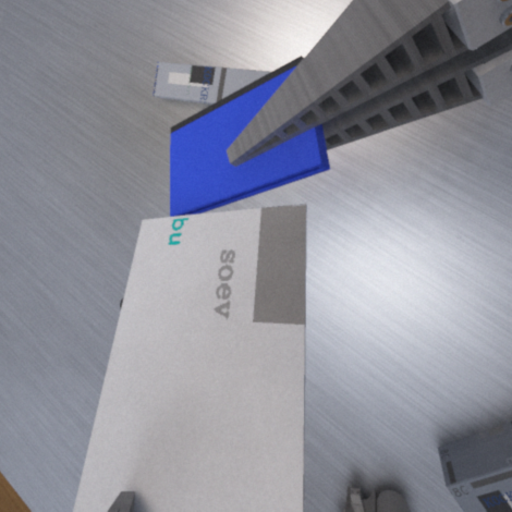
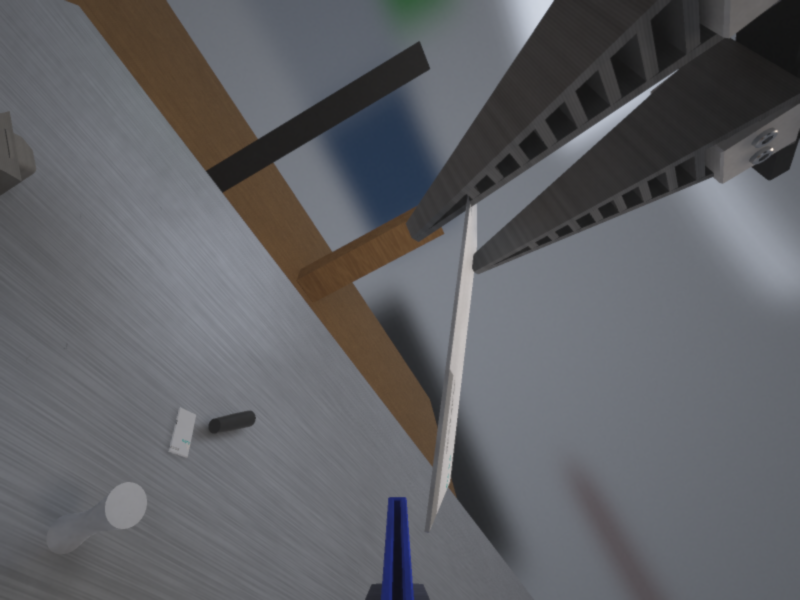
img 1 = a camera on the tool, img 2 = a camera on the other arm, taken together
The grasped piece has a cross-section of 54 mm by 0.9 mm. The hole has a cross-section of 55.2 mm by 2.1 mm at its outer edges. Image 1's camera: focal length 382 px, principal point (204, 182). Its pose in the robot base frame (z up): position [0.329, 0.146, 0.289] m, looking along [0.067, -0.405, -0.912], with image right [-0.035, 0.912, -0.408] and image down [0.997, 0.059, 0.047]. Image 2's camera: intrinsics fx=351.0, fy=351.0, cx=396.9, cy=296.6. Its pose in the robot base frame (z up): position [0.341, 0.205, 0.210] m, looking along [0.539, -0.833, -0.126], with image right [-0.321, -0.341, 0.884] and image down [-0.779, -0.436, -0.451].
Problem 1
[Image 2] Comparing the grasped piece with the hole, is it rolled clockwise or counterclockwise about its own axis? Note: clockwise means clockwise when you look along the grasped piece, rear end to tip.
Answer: Clockwise
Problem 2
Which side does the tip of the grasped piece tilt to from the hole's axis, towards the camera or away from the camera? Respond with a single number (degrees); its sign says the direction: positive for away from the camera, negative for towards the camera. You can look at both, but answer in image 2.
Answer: -5
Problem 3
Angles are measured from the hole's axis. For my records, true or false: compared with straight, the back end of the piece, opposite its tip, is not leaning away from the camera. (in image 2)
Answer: False
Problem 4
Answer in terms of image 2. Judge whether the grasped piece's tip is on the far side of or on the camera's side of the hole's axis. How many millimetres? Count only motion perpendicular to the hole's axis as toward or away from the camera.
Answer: Far side, 2 mm
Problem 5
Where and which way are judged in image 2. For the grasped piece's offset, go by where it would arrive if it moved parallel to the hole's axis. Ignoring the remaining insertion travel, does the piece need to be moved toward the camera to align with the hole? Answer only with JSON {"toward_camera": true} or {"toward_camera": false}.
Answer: {"toward_camera": true}
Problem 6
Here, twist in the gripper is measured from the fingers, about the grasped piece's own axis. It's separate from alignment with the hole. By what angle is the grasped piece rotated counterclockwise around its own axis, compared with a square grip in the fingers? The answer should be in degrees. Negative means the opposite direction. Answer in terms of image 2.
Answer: 28
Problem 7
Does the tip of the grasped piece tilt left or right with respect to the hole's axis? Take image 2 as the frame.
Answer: Left
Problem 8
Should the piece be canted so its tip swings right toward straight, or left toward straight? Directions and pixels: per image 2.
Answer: Right
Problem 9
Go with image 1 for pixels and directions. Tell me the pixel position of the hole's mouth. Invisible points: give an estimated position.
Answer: (240, 196)
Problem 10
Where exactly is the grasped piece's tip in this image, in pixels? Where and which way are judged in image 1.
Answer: (215, 212)
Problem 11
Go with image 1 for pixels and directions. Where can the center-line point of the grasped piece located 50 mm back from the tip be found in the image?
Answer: (189, 406)
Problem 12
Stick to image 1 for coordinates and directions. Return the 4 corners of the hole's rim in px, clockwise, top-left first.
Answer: (178, 216), (316, 168), (320, 170), (182, 218)
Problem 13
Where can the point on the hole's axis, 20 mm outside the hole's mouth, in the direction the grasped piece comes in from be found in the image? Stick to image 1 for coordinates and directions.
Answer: (245, 257)
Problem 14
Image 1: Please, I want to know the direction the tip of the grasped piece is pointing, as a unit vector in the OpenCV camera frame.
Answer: [0.14, -0.86, 0.48]
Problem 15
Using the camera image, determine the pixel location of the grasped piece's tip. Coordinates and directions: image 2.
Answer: (440, 500)
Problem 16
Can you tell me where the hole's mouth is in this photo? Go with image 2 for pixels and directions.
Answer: (397, 538)
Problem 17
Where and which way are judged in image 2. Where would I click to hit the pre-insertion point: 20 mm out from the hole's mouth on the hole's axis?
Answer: (397, 452)
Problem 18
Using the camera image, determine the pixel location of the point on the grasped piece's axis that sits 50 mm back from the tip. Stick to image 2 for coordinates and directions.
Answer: (462, 314)
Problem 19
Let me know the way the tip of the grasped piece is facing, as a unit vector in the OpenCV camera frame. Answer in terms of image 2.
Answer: [-0.17, 0.95, -0.28]
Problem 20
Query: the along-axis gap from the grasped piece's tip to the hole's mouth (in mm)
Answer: 8 mm
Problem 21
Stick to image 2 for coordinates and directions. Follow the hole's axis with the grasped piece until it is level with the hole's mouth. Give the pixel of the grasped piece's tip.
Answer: (441, 535)
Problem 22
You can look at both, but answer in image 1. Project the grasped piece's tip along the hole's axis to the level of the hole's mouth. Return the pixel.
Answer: (214, 187)
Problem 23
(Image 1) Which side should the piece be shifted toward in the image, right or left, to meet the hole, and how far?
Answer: Right, 8 mm
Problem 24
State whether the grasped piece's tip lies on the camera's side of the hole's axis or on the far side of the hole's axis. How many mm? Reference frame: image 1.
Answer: Camera's side, 8 mm
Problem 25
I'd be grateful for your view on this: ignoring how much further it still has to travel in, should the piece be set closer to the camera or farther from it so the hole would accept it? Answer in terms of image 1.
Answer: farther
